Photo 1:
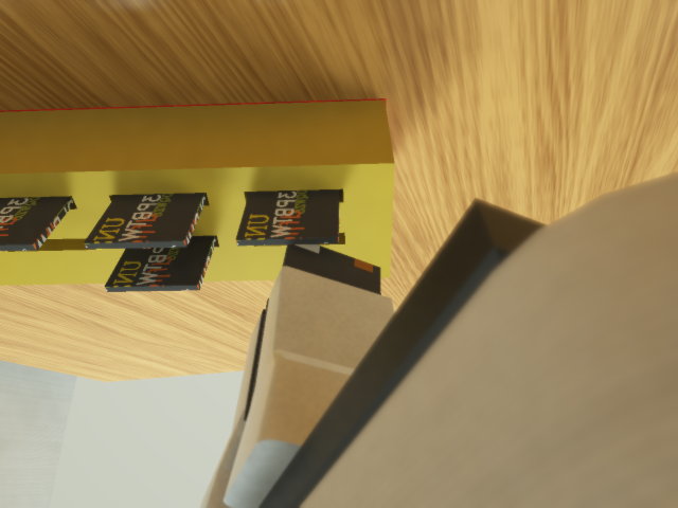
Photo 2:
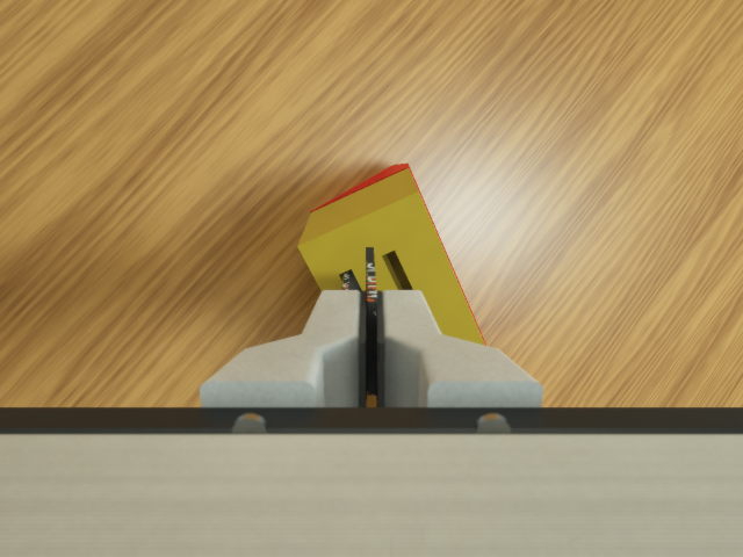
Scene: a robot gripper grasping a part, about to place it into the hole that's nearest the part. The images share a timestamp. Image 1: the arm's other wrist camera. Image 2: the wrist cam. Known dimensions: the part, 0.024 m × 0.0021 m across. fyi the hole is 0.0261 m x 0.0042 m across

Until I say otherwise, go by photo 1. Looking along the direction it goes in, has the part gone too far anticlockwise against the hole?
No

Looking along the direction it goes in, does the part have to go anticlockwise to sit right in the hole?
Yes

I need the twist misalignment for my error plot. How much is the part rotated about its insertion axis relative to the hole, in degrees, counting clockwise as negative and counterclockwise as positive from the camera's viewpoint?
-25°

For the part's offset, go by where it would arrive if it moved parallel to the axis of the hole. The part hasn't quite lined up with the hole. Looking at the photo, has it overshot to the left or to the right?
It has overshot to the right.

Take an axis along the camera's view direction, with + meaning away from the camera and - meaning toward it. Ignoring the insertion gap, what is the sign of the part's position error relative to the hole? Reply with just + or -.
-

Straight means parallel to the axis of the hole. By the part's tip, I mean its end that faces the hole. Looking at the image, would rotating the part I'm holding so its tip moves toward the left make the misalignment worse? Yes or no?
No

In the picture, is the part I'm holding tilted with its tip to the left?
No

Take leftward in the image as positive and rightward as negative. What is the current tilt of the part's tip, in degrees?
-3°
